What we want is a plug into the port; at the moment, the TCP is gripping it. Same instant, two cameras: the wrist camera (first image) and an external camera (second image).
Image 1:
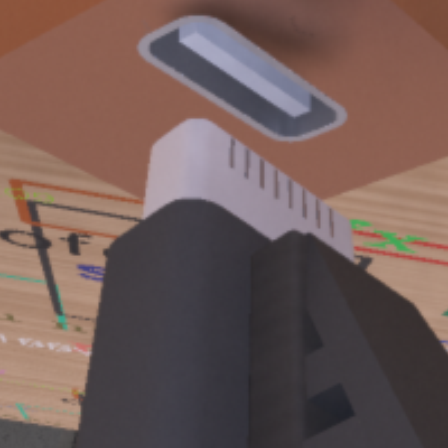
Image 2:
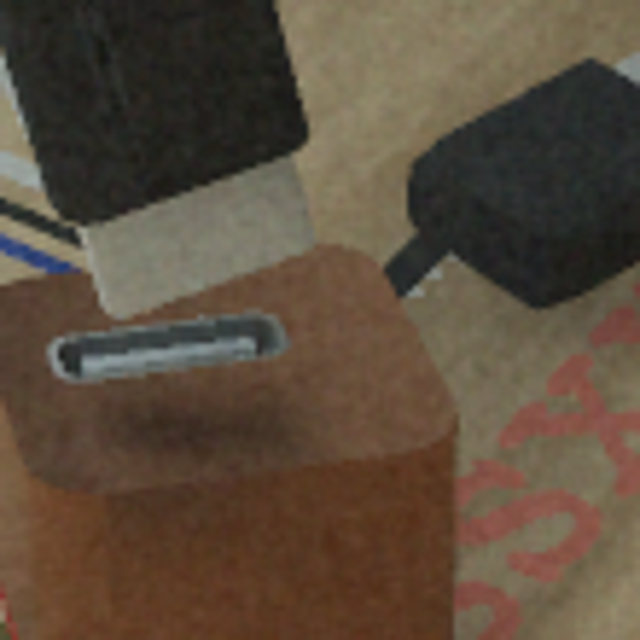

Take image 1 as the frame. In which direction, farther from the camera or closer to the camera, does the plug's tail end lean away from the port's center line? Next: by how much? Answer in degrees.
closer, 15°
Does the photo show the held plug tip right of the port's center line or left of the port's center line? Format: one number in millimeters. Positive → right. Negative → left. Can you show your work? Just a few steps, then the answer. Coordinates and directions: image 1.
Tip at [255, 189], port at [248, 84]
Gap along the axis ≈ 9.1 mm
Pushed straight in, it lands at [255, 108]
Its miss has a component of 7.8 px right
Scale that way ≈ 9.95 px/mm
Offset = 7.8 / 9.95 = 0.8 mm
Answer: +0.8
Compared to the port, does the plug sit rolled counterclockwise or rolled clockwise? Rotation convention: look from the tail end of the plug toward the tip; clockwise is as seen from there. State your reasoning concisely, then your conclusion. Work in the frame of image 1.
Across its tip, its midline runs from [169, 130] to [332, 242]
Matched to the port, that would run from [178, 124] to [324, 247]
So it's rolled about 6° counterclockwise
Answer: counterclockwise
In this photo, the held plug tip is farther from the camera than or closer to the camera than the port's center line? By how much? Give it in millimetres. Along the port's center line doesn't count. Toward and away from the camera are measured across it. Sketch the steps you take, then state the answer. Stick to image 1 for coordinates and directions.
Image 1: tip at [255, 189], port at [248, 84]
Image 2: tip at [209, 274], port at [168, 346]
Let g be the gap along the axis, d the offset away from image 1's camera, and s the offset to the right in image 1
s ≈ 0.8 mm
In image 1 it looks 10.1 mm out along the axis: 0.84 g + 0.54 d = 10.1
In image 2 it looks 4.4 mm across the axis (right is positive): 0.88 d + 0.48 s = 4.4
Solving: g = 9.1 mm, d = 4.6 mm
Answer: farther, 4.6 mm
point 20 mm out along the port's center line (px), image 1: [245, 281]
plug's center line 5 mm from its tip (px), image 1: [254, 230]
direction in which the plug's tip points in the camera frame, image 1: [0.00, -0.60, 0.80]
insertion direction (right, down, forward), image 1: [-0.01, -0.78, 0.62]
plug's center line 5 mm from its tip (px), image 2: [196, 229]
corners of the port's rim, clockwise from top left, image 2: [53, 342], [267, 314], [285, 350], [66, 379]
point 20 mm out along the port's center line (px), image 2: [162, 171]
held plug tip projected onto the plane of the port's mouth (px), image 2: [211, 352]
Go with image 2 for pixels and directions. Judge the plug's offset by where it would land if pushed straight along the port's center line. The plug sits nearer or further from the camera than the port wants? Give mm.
Nearer, 1.5 mm.
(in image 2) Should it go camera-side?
No.
